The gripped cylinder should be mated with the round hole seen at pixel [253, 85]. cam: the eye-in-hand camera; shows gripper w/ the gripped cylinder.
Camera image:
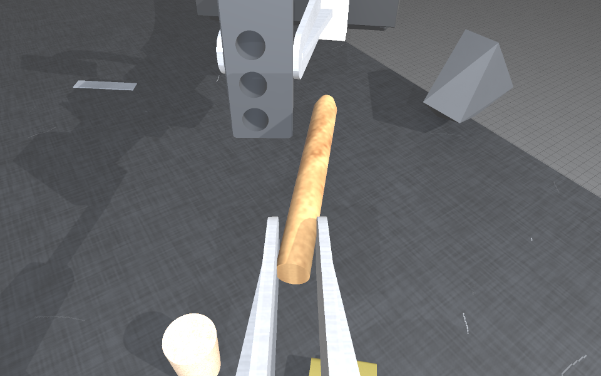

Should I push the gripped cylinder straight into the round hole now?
No. Tilt the gripped cylinder's tail end 9.1° right and 5.4° towards the camera, pivoting on its leading end. Shift the gripped cylinder 29.5 mm left and 5.8 mm towards the camera. Then guide it straight in.
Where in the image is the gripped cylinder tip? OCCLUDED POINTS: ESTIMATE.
(326, 101)
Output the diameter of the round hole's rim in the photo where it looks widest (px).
28
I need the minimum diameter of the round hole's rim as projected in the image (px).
26
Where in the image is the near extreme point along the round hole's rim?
(252, 71)
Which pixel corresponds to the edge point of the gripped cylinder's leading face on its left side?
(319, 100)
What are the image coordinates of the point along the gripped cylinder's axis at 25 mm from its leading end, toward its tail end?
(319, 139)
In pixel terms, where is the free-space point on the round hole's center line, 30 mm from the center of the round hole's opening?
(245, 124)
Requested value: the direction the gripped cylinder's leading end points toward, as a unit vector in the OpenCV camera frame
[0.15, -0.69, 0.71]
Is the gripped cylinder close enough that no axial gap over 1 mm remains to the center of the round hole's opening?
Yes
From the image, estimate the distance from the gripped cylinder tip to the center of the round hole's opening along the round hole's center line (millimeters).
0.7
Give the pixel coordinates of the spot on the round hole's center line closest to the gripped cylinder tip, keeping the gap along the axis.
(252, 85)
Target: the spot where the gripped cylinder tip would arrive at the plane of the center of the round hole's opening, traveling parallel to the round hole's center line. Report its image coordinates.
(326, 100)
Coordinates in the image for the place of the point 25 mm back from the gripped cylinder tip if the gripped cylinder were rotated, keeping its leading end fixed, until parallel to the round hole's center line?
(330, 134)
